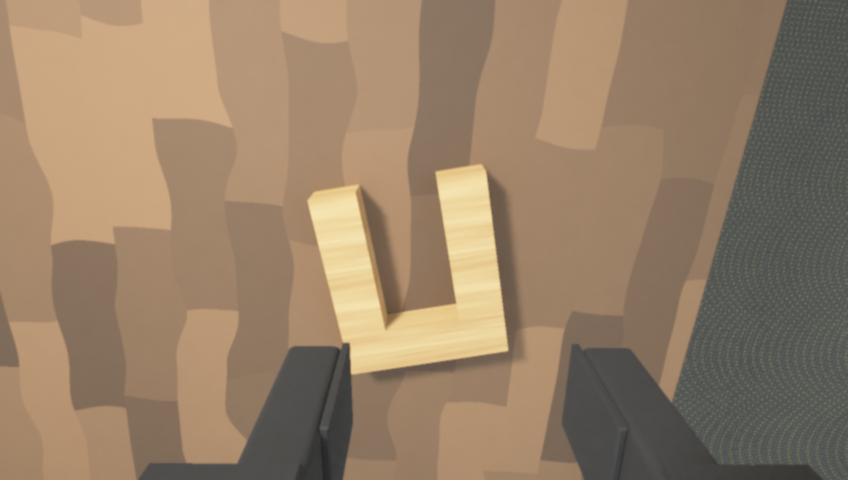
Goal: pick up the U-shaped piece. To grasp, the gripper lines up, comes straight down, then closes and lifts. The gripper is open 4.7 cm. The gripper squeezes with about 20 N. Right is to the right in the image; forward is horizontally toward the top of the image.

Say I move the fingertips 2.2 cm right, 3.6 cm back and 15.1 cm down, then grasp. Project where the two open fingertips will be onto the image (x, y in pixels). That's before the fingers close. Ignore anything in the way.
[430, 269] and [518, 269]

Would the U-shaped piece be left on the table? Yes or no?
No

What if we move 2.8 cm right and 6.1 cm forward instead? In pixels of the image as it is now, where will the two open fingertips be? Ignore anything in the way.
[491, 94] and [751, 98]

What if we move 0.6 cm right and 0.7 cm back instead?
[379, 410] and [588, 411]

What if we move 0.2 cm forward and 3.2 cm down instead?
[365, 307] and [534, 309]
